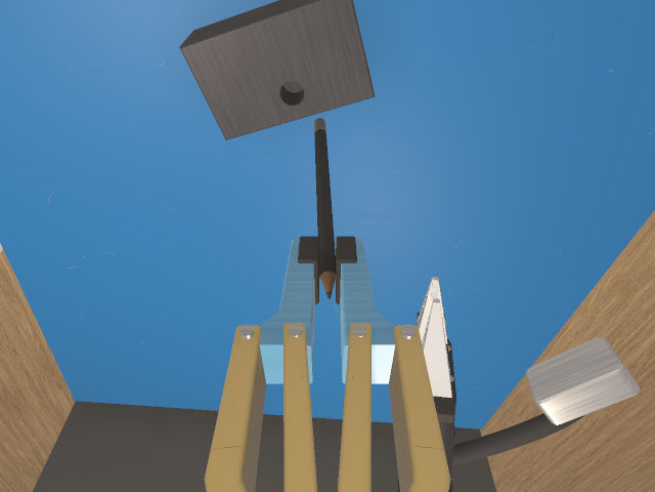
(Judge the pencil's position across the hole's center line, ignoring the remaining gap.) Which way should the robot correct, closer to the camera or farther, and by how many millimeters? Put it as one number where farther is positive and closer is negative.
-11 mm
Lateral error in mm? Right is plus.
19 mm
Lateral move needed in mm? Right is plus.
-19 mm
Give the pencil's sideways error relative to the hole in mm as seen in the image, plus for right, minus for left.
+19 mm
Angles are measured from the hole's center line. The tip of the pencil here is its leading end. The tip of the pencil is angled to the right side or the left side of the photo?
It is angled to the left side.
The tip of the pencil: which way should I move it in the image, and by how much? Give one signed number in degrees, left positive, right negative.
-2°
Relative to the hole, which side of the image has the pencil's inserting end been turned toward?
Left
